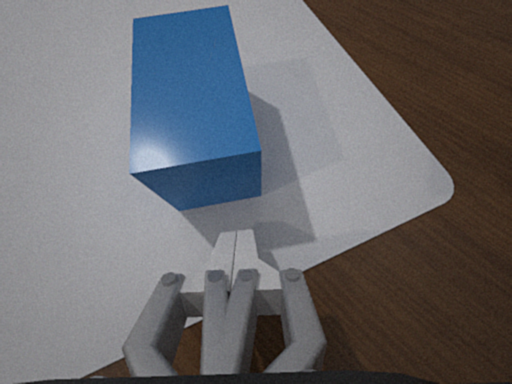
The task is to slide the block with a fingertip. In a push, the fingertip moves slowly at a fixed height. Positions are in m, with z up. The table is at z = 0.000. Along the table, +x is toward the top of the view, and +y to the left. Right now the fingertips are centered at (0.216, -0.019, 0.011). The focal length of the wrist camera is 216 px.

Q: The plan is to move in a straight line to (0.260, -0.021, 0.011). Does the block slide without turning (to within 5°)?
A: No
